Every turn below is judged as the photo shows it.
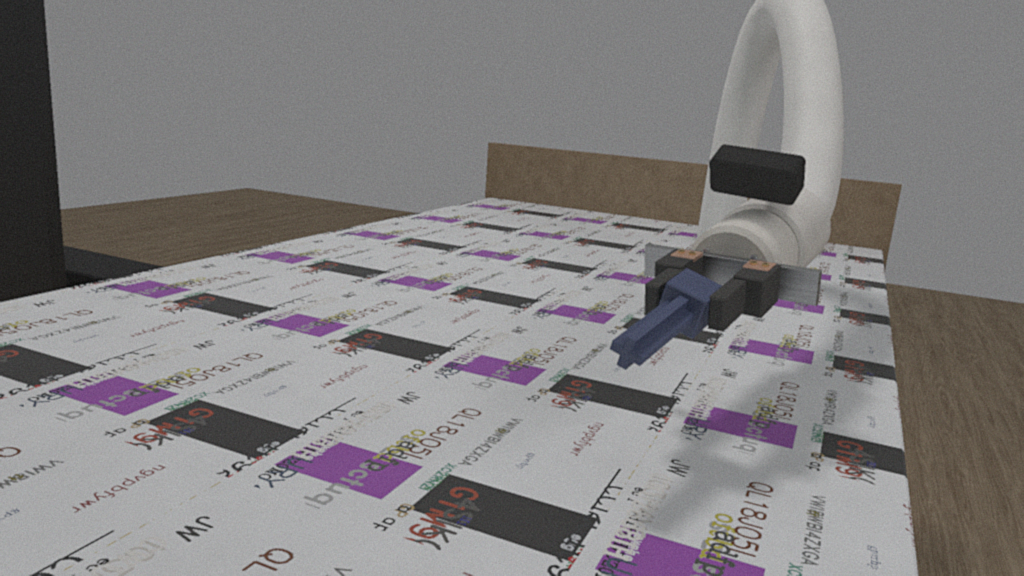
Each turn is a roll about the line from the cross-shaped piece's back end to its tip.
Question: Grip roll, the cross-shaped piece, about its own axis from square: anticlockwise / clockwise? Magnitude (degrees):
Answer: Clockwise, 17°
